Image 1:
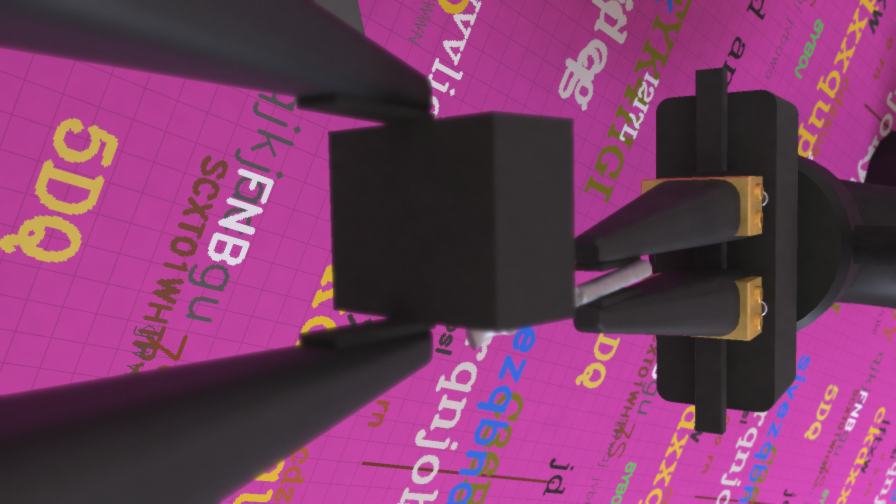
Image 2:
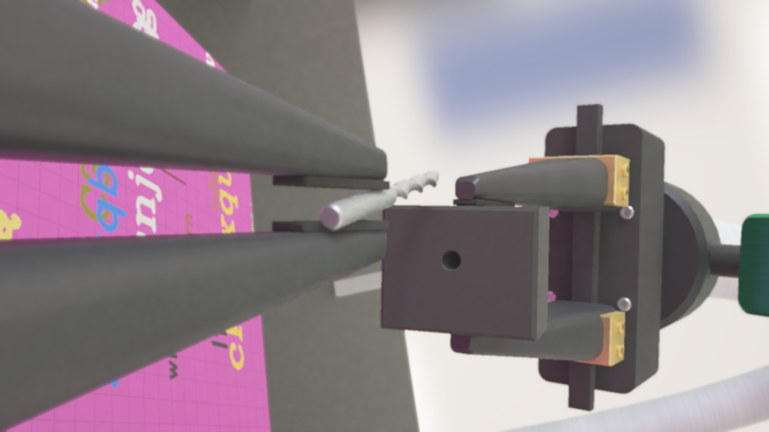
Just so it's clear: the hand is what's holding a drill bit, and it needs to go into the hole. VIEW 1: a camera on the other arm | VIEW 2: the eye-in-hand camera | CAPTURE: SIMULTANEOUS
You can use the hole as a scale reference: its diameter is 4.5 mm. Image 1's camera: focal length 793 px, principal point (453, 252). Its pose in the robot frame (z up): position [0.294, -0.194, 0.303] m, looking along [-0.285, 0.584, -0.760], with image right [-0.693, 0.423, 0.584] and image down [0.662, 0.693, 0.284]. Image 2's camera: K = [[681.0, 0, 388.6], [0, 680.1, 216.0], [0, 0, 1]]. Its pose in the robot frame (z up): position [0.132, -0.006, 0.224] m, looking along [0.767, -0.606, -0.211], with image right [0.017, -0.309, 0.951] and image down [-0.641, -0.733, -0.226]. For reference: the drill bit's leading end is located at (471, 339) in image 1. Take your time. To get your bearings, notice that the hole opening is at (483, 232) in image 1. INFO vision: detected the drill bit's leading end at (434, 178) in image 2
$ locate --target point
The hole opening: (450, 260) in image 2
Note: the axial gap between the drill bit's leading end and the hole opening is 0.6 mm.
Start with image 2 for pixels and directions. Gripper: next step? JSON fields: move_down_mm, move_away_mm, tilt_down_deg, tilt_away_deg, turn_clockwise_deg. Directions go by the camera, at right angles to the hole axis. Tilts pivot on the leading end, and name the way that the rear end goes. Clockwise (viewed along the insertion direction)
{"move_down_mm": 19.5, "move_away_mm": -2.7, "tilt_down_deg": -9, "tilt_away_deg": -1, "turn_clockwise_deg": 0}
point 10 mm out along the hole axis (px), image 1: (521, 229)
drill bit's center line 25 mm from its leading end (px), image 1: (556, 304)
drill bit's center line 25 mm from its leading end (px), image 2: (399, 191)
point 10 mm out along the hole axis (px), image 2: (438, 263)
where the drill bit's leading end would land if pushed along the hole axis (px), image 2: (435, 178)
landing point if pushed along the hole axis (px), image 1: (468, 340)

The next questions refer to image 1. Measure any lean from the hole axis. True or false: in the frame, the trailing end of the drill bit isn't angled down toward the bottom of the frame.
True

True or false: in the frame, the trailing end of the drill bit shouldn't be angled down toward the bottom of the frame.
False

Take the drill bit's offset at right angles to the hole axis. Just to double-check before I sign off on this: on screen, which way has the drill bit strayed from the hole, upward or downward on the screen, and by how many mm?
Downward, 18.4 mm

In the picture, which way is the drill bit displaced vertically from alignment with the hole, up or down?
Down

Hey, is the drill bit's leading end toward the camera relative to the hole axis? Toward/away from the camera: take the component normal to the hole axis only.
no

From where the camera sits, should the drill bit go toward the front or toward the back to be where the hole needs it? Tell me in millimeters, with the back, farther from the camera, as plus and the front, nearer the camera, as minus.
-7.1 mm
